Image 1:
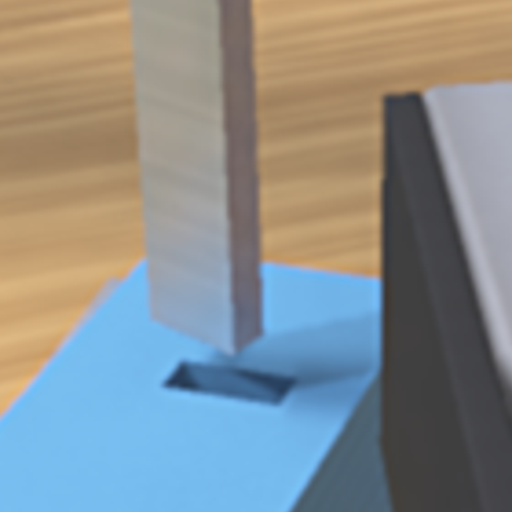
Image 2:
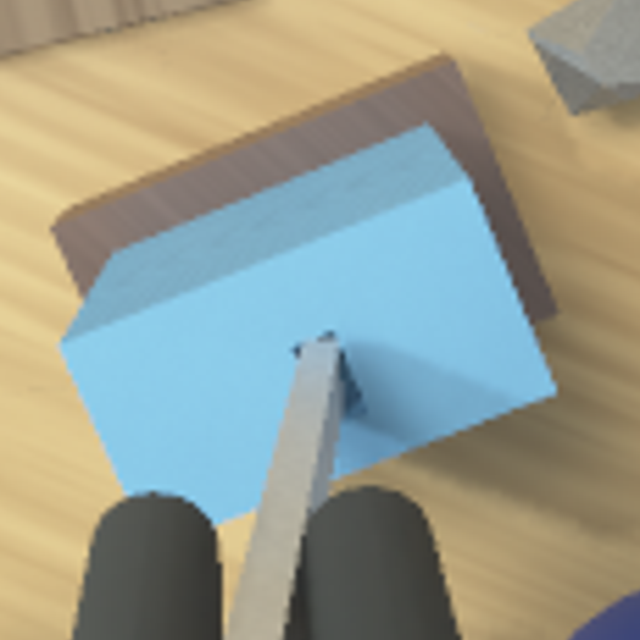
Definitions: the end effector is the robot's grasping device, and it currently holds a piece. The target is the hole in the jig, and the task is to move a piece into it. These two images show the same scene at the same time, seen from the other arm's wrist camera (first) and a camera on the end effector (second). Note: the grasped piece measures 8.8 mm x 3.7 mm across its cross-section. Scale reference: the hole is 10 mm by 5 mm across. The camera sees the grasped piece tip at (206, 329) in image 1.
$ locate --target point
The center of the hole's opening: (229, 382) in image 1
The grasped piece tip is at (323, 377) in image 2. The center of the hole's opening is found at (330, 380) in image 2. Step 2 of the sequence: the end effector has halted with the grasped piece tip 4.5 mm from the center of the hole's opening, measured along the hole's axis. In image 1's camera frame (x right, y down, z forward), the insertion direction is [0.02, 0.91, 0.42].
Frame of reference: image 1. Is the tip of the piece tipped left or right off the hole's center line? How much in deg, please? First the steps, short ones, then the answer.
Tip at (206, 329)
20 mm back along its center line: (195, 101)
If it were straight, that would be at (203, 92)
The difference has a component of 7.8 px left
At about 13.29 px/mm, that's 7.8 / 13.29 = 0.6 mm
Its back end leans asin(0.6 / 20) = 2° that way, so its tip points right
Answer: Right, 2°
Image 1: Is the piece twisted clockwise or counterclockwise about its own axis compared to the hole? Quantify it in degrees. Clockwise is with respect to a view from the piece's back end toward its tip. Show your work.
Across its tip, its midline runs from (165, 312) to (249, 346)
Matched to the hole, that would run from (154, 321) to (259, 337)
So it's rolled about 21° clockwise
Answer: Clockwise, 21°
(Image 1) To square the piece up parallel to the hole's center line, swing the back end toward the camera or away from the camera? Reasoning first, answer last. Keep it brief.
If it were straight, the piece would be seen about 63° from end-on
It's seen about 59° from end-on
Its back end leans 63 - 59 = 4° toward the camera, so its tip points away from the camera
Answer: Away
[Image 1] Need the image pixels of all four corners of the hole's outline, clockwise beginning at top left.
(181, 359), (299, 378), (279, 406), (160, 387)
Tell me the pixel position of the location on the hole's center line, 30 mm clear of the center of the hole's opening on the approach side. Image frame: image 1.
(226, 26)
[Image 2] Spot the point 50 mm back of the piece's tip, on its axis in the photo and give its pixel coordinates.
(280, 578)
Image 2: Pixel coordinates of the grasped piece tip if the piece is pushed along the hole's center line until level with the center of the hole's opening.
(322, 365)
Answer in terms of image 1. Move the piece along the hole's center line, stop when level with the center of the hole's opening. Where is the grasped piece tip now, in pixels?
(207, 380)
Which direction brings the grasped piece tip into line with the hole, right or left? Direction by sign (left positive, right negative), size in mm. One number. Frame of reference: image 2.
-0.7
